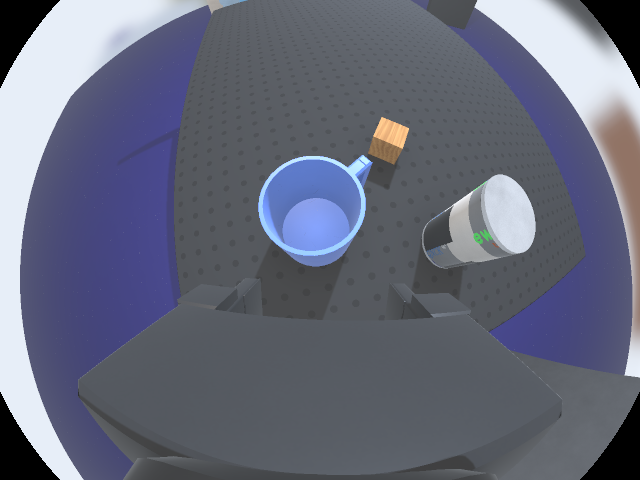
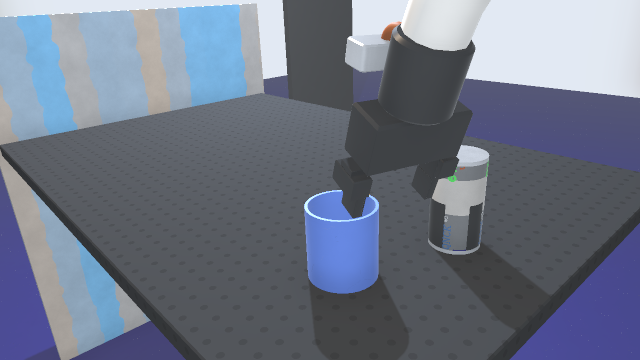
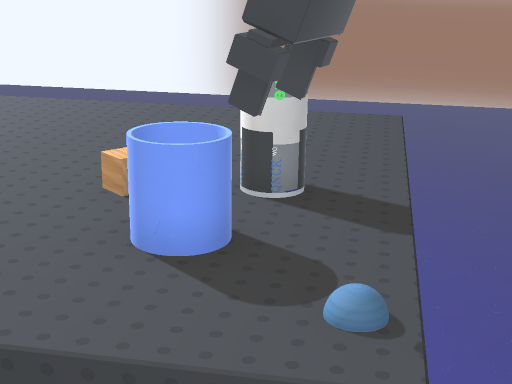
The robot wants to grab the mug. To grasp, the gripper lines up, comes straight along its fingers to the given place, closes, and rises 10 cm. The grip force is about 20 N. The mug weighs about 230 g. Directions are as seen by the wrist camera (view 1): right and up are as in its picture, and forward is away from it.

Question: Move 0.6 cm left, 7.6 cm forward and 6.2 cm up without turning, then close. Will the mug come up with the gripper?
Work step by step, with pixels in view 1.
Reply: Open fingertips: (276, 209) and (356, 211)
Their height above the table: 5.8 cm
Way in: a finger hits the mug at (264, 225).
Answer: No.

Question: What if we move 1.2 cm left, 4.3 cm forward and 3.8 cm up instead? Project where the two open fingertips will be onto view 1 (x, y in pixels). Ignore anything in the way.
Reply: (260, 234) and (356, 237)

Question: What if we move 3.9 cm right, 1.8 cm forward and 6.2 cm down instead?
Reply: (326, 370) and (420, 366)

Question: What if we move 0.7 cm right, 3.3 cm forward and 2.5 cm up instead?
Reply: (282, 251) and (384, 255)

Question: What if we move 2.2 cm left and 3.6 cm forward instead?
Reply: (246, 284) and (343, 289)

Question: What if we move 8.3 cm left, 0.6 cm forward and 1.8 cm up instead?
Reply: (158, 262) and (246, 270)

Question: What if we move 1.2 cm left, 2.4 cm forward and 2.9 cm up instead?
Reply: (253, 245) and (361, 249)

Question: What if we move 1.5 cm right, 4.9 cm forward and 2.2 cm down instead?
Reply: (296, 308) and (385, 309)

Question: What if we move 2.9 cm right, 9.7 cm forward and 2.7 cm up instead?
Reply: (315, 246) and (386, 248)
